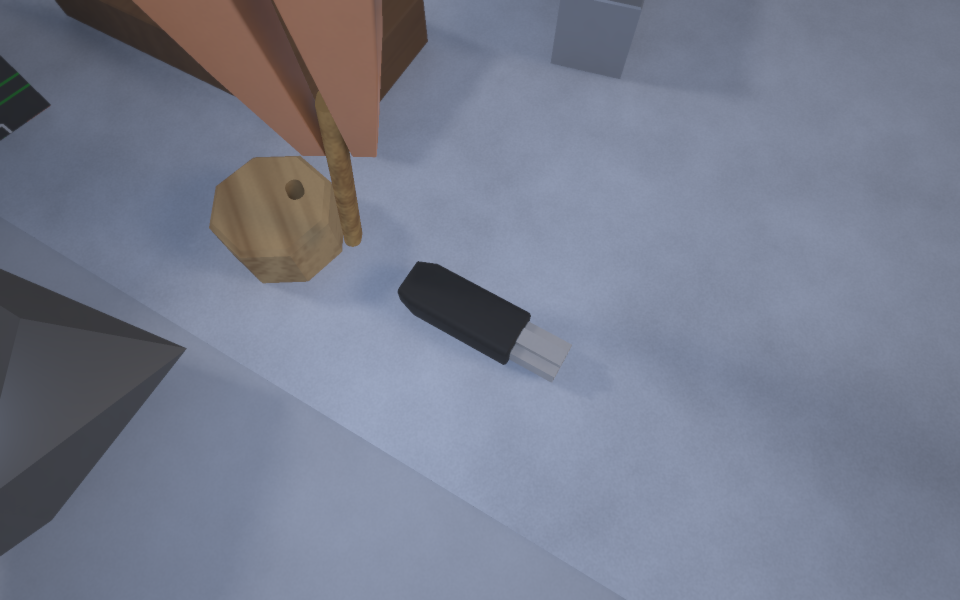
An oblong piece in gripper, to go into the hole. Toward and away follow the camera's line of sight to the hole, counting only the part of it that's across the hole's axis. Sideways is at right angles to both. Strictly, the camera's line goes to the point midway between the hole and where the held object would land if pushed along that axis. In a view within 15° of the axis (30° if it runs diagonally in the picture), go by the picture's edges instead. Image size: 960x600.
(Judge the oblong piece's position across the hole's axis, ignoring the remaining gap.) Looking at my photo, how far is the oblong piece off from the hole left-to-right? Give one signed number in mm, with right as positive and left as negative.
+9.4 mm
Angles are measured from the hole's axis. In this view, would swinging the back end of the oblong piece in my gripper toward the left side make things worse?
No
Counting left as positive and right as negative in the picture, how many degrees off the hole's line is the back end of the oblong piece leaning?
-7°
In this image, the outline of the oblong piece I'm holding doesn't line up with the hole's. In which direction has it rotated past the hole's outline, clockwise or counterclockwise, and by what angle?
Clockwise, 26°.
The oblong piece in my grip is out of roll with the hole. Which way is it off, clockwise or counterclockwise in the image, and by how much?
Clockwise, by 26°.
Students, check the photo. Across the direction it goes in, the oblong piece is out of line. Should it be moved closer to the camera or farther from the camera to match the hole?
Farther
